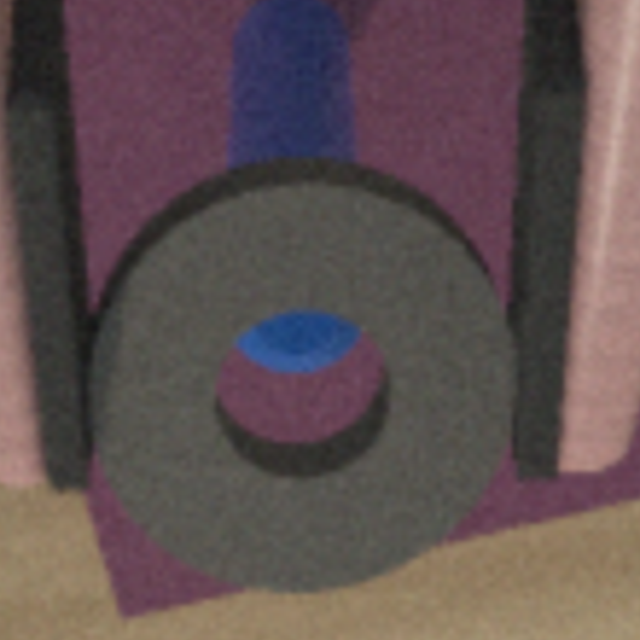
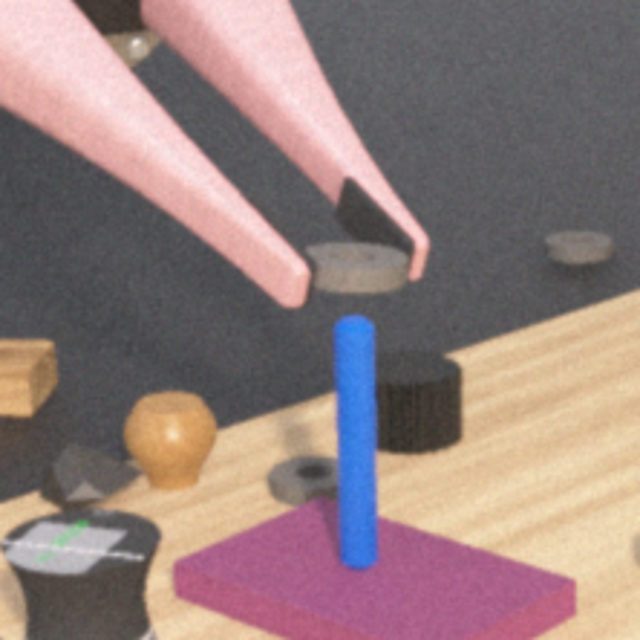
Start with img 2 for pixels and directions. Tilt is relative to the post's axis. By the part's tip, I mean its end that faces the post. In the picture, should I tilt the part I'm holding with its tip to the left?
No
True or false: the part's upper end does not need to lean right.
true
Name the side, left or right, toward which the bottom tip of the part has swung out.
left
